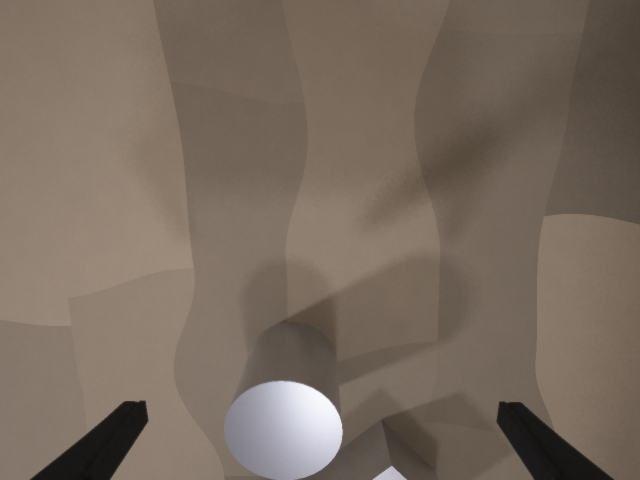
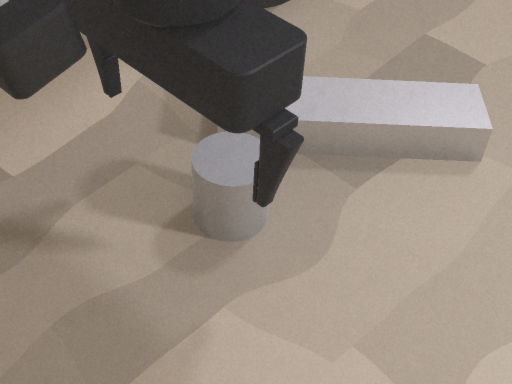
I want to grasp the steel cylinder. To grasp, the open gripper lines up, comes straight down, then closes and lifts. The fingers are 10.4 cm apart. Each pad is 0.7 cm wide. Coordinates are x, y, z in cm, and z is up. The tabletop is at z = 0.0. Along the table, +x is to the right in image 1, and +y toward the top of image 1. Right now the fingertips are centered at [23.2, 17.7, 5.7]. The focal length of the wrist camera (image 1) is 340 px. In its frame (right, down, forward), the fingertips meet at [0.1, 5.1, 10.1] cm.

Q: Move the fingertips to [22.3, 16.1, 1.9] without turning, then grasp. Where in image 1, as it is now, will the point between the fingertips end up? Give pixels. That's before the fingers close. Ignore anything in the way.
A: [301, 378]

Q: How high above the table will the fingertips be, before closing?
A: 1.9 cm

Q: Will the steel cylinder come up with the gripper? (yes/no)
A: yes
